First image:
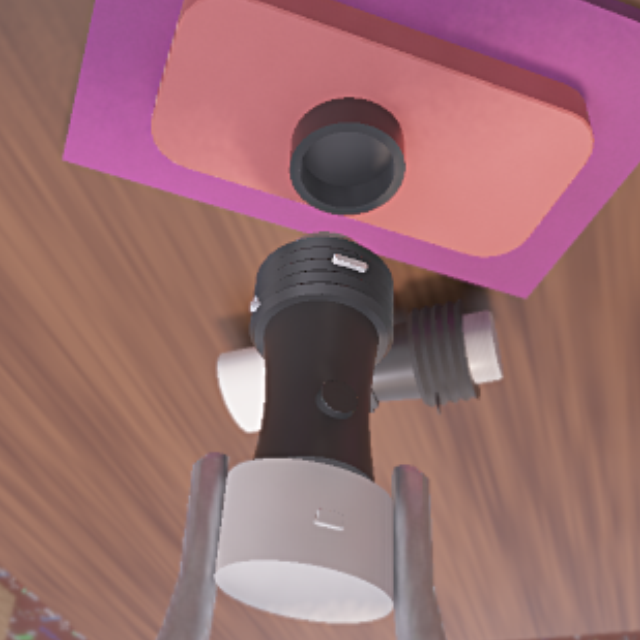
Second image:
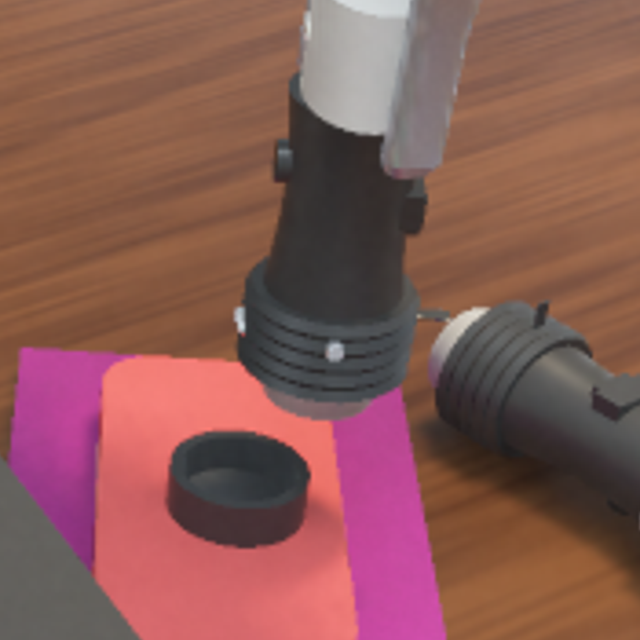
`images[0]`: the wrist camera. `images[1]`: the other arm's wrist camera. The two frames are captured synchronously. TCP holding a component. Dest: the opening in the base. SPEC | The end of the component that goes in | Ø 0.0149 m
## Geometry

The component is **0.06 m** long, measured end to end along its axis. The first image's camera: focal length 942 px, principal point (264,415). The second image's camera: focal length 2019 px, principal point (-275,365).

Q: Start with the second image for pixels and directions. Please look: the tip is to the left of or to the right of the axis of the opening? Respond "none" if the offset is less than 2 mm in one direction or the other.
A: Right

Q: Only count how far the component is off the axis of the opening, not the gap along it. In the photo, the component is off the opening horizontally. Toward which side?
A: The right side

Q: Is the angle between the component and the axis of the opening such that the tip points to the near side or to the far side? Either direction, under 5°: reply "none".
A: none

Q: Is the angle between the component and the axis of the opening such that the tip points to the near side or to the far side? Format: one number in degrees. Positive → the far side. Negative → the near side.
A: 1.3

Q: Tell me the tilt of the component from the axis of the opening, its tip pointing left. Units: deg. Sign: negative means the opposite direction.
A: 0.4
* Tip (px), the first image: (325,264)
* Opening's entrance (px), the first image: (347,171)
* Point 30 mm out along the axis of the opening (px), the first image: (345,302)
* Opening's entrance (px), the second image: (239,467)
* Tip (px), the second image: (316,390)
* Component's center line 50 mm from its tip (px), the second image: (369,50)
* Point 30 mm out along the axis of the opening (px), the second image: (263,281)
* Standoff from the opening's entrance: 13.6 mm
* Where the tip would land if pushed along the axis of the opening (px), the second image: (303,472)
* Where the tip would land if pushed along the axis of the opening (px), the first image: (327,208)

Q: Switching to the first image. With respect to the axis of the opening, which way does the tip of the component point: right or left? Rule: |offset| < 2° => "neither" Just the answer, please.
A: neither
